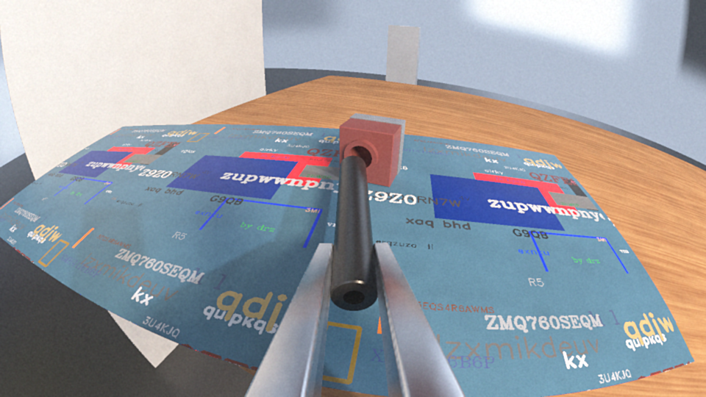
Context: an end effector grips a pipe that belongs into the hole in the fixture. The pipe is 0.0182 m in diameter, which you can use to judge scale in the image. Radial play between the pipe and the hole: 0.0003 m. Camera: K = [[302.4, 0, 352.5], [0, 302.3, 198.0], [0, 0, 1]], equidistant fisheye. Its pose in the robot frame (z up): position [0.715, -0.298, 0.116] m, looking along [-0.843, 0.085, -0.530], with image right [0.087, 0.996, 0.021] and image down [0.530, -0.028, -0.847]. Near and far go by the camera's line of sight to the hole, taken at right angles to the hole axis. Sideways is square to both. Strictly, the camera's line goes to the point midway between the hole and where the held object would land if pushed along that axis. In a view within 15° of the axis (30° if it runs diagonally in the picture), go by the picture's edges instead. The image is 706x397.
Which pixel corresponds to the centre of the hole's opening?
(360, 157)
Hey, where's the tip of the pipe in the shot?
(352, 167)
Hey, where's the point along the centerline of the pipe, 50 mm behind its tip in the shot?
(353, 206)
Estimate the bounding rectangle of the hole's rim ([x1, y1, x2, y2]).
[348, 145, 371, 168]
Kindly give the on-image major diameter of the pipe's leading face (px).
26 px
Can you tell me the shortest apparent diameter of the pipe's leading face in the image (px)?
23 px
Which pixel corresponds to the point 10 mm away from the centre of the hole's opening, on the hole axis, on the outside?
(355, 162)
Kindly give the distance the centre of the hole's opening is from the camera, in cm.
22.5 cm
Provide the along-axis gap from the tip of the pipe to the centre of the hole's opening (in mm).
18.1 mm
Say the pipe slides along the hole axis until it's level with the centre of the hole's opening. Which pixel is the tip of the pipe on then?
(361, 157)
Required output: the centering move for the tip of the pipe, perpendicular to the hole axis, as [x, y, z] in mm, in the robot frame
[-0.5, -1.1, 0.0]
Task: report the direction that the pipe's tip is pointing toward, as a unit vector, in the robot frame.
[-1.00, 0.08, -0.02]
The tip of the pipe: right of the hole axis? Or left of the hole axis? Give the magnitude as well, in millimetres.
Right, 1.0 mm
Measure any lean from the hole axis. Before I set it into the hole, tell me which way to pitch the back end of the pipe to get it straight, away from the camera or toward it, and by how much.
Away from the camera by 13.3°
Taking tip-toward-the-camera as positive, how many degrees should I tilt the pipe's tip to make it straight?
13.3 degrees
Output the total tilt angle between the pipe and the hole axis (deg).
20.9°
